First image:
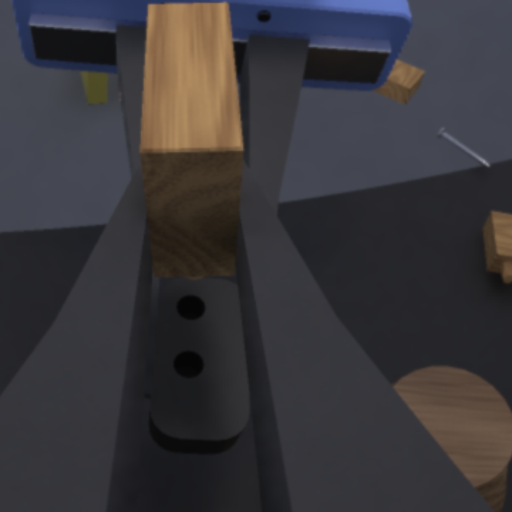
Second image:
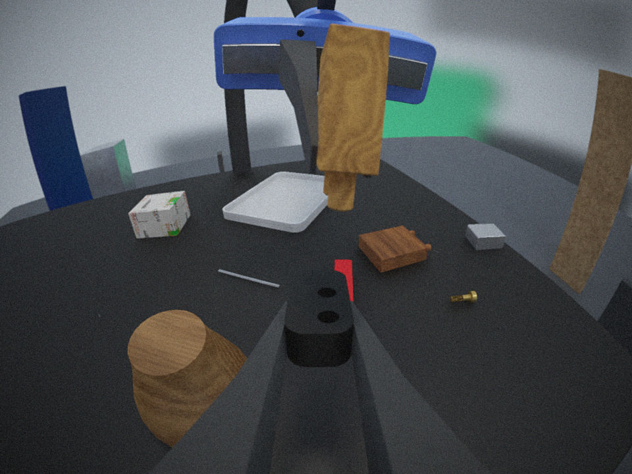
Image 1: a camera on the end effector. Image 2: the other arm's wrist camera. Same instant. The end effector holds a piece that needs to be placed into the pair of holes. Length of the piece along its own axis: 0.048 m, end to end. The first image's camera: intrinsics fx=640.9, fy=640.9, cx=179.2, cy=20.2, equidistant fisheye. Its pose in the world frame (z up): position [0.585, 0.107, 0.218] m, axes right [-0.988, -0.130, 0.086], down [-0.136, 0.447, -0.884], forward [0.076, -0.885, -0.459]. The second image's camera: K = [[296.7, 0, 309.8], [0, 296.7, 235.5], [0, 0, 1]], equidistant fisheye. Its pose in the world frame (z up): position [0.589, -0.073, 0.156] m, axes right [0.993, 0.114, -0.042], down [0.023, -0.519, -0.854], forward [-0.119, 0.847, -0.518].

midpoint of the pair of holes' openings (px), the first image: (189, 335)
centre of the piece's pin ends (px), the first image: (193, 232)
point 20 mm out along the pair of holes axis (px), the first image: (196, 301)
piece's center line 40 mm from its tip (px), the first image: (190, 101)
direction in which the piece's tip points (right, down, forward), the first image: [0.03, 0.79, 0.61]
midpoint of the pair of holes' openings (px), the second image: (327, 303)
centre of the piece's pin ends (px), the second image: (336, 201)
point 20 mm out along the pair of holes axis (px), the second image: (327, 255)
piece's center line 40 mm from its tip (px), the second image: (347, 69)
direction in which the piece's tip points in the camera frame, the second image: [-0.07, 0.93, 0.35]
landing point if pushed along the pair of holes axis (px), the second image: (334, 312)
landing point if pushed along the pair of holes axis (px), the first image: (181, 314)

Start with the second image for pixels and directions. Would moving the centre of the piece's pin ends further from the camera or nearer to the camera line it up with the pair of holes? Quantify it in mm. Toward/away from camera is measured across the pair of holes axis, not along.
further, 5.9 mm

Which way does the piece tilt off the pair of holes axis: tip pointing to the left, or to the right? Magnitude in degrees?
left, 5.1 degrees

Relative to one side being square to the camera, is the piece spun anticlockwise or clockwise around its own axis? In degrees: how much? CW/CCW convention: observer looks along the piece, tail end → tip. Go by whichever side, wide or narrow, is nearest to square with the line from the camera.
anticlockwise, 7.7 degrees

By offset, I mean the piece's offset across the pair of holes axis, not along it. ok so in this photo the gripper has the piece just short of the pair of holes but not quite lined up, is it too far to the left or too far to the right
too far to the right

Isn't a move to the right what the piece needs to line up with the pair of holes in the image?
No

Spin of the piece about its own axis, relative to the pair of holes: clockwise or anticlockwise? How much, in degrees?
anticlockwise, 2.8 degrees

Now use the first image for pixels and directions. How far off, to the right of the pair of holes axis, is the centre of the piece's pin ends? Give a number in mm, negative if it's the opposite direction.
-3.1

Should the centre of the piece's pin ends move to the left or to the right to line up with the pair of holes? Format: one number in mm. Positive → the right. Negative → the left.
3.1
